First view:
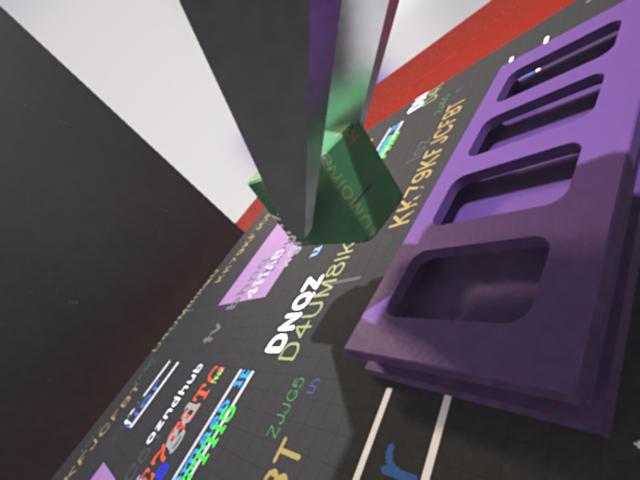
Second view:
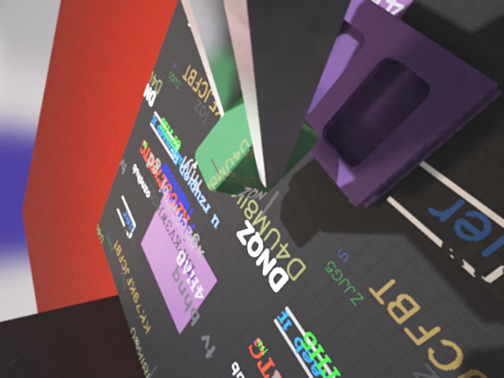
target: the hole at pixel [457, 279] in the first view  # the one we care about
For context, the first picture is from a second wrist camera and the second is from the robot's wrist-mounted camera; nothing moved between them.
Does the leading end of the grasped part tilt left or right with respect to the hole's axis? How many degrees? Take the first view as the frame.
Left, 8°
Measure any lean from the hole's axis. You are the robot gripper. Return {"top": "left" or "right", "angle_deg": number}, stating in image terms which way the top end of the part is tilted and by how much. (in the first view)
{"top": "right", "angle_deg": 8}
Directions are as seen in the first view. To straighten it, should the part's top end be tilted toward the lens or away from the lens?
Away from the lens, 2 degrees.
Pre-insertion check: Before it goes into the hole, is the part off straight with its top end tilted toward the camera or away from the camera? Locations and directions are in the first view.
Its top end is tilted 2° toward the camera.
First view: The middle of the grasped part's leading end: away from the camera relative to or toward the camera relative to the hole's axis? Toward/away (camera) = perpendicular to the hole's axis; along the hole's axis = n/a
Away
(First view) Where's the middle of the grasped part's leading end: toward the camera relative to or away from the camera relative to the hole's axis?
Away
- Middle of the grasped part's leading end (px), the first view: x=345, y=222
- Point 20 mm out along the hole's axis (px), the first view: x=414, y=228
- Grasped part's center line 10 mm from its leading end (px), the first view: x=329, y=199
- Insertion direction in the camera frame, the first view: [0.66, 0.67, 0.33]
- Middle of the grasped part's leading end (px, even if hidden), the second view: x=276, y=155
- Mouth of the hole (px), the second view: x=369, y=114
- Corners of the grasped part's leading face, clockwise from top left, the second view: x=294, y=107, x=320, y=139, x=258, y=201, x=240, y=168
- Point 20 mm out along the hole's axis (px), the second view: x=346, y=103
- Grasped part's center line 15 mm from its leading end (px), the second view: x=253, y=146
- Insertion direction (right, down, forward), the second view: [0.70, 0.02, 0.71]
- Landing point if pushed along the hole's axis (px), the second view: x=302, y=159
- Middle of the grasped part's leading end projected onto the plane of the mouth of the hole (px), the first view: x=381, y=261
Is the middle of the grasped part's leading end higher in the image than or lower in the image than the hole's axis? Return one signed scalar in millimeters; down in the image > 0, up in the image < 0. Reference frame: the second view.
27
